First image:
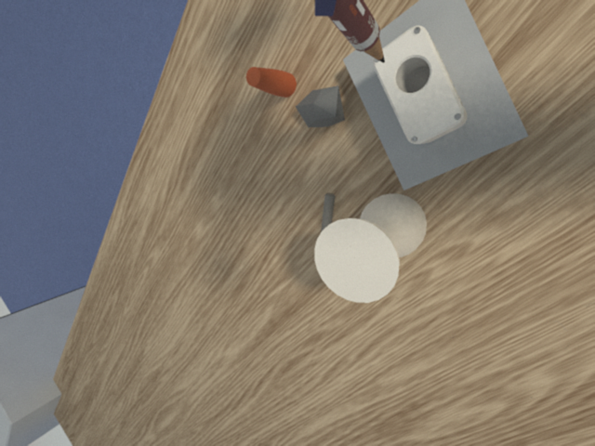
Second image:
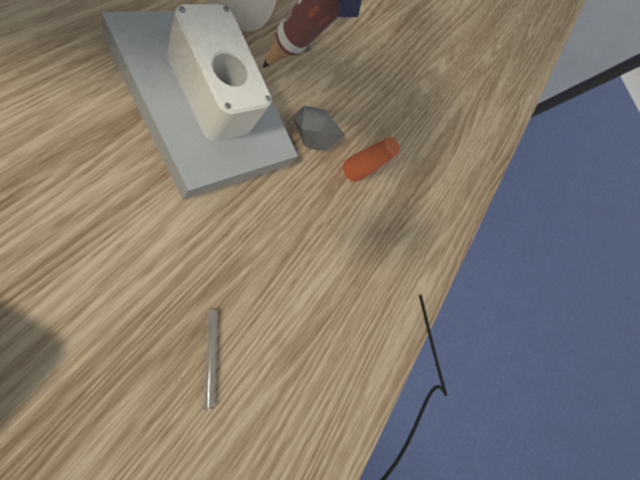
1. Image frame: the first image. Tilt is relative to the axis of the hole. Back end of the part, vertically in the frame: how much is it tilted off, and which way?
12°, up

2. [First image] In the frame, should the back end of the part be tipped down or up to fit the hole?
down

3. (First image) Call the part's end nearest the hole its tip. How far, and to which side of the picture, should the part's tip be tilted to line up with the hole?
2° to the left

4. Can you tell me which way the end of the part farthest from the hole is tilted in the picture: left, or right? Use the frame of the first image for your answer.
Left

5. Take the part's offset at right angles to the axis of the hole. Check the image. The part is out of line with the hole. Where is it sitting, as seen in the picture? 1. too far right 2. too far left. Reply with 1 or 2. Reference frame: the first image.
2

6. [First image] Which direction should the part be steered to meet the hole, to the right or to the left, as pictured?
It should be steered to the right.

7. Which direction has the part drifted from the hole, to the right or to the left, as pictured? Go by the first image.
It has drifted to the left.

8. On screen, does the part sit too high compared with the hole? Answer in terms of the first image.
Yes
